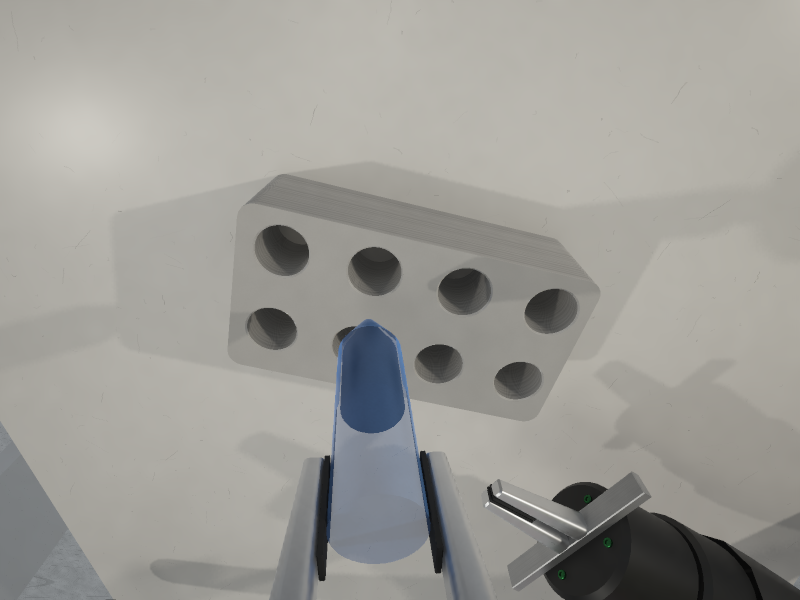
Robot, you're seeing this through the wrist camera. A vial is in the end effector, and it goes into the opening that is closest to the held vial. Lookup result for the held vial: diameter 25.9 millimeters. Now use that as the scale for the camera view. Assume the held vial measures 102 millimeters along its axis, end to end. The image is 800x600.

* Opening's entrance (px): (374, 272)
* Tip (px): (368, 324)
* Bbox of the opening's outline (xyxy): [347, 247, 401, 296]
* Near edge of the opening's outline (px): (378, 248)
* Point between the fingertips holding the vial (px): (375, 463)
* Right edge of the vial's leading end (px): (375, 325)
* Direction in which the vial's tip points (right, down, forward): [-0.07, -0.44, 0.90]
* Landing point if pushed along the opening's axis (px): (373, 289)
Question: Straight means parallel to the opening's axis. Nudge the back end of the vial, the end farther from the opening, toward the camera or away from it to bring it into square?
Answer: Away from it
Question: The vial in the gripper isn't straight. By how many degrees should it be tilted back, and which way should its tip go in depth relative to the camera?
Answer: 2.7°, tip toward the camera
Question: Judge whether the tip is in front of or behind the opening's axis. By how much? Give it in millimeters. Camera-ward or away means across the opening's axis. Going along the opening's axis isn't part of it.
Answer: Behind, 10 mm
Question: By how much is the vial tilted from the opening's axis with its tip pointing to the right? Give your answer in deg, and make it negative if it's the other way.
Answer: -5.3
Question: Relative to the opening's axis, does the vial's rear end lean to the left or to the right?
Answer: Right
